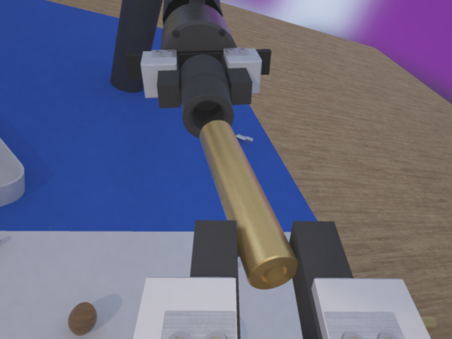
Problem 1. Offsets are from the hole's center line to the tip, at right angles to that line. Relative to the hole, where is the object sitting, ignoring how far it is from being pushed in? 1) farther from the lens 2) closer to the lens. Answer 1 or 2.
2
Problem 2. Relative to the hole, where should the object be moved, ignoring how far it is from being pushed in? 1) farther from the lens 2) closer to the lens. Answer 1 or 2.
1
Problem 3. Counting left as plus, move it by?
2.7 mm
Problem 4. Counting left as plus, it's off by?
-2.7 mm
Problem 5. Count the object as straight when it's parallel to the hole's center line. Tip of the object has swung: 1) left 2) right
1
